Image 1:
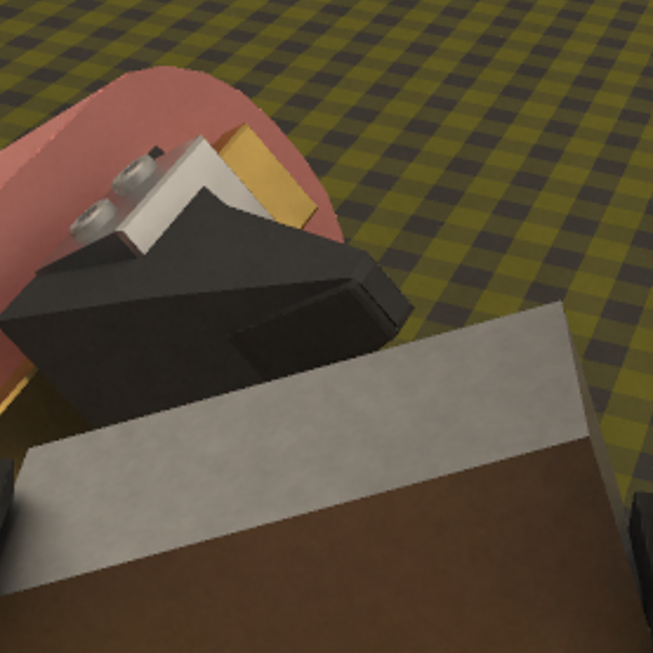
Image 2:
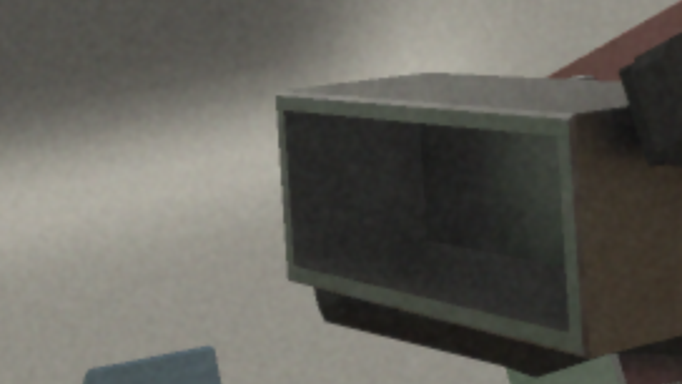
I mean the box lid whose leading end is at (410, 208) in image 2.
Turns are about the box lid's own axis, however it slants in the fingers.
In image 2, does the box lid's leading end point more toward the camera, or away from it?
Toward
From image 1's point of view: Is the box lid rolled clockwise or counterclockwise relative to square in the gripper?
Counterclockwise
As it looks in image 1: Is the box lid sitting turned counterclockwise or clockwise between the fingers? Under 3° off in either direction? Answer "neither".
Counterclockwise
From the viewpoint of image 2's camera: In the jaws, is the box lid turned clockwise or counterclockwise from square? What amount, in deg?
Clockwise, 21°
